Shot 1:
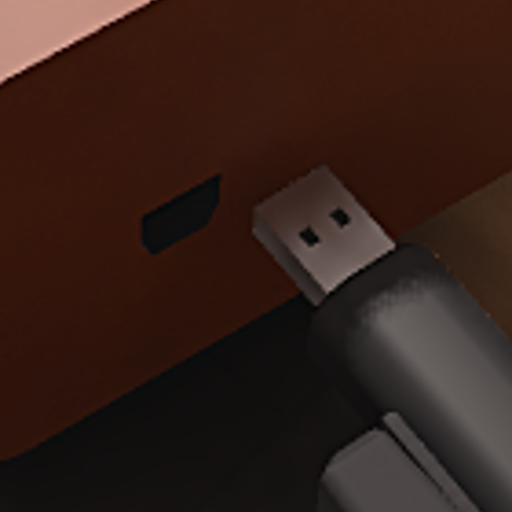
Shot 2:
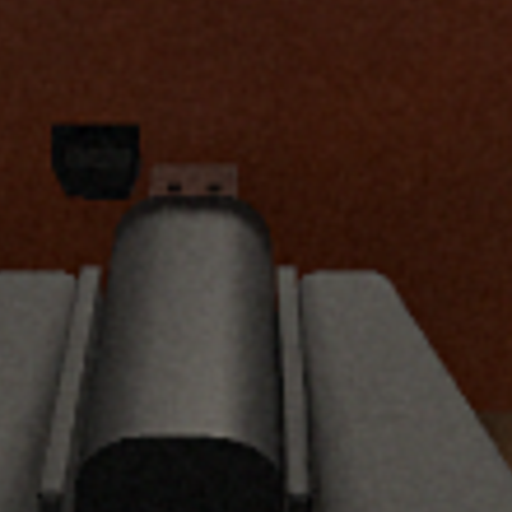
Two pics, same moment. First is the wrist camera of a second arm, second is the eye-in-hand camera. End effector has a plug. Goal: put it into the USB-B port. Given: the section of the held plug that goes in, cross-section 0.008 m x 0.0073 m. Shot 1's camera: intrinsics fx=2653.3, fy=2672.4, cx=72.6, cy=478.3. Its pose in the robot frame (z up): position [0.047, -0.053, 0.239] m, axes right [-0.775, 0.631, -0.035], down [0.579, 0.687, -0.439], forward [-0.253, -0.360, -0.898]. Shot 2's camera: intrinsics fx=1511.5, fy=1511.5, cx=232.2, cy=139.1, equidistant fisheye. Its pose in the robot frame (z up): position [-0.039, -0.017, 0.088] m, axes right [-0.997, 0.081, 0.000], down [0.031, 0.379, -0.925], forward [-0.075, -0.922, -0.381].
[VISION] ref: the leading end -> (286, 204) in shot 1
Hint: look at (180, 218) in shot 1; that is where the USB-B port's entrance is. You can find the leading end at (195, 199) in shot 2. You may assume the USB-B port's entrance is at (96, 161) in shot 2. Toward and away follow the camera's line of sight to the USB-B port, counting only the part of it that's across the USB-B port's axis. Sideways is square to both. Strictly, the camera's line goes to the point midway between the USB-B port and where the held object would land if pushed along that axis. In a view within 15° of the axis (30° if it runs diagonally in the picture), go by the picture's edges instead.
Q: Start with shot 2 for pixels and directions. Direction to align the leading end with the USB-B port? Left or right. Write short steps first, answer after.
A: Leading end at (195, 199), USB-B port at (96, 161)
Gap along the axis ≈ 3.0 mm
Pushed straight in, it lands at (197, 186)
Its miss has a component of 104.8 px right
Scale that way ≈ 10.34 px/mm
Offset = 104.8 / 10.34 = 10.1 mm
Answer: left
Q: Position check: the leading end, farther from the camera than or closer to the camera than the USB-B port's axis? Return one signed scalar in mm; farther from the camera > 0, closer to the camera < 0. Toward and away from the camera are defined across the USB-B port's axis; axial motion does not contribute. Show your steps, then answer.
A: Shot 2: leading end at (195, 199), USB-B port at (96, 161)
Shot 1: leading end at (286, 204), USB-B port at (180, 218)
Let g be the gap along the axis, d the offset away from shot 2's camera, and s the offset to the right in shot 2
s ≈ 10.1 mm
In shot 2 it looks 0.5 mm out along the axis: 0.41 g + 0.91 d - 0.08 s = 0.5
In shot 1 it looks 5.1 mm out along the axis: 0.9 g + 0.37 d + 0.23 s = 5.1
Solving: g = 3.1 mm, d = 0.1 mm
Answer: 0.1
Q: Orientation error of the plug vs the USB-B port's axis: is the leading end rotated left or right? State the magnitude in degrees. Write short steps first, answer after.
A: Leading end at (195, 199)
30 mm back along its center line: (187, 360)
If it were straight, that would be at (170, 360)
The difference has a component of 16.3 px right
At about 12.94 px/mm, that's 16.3 / 12.94 = 1.3 mm
Its tail end leans asin(1.3 / 30) = 2° that way, so its leading end points left
Answer: left, 2°
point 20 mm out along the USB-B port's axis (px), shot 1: (302, 379)
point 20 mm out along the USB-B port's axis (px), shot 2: (66, 254)
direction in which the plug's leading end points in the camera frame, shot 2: [0.00, -0.38, 0.92]
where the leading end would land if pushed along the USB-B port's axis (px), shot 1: (268, 182)
